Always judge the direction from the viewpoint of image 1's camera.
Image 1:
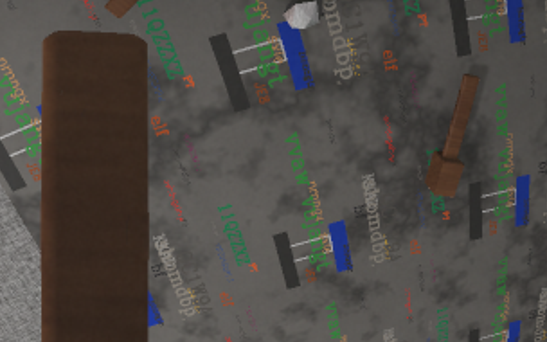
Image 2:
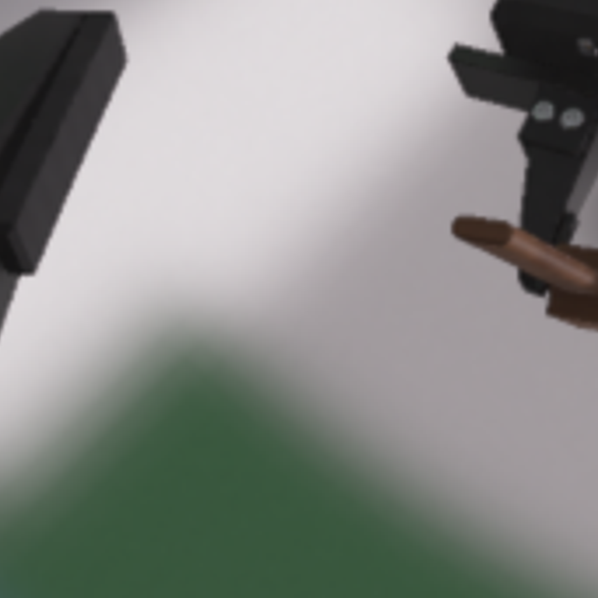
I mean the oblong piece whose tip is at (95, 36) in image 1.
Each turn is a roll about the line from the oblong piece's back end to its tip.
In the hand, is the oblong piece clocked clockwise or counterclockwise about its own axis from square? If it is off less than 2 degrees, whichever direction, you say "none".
Clockwise

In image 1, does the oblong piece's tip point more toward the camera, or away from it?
Away

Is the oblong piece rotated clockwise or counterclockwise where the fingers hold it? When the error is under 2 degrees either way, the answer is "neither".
Clockwise
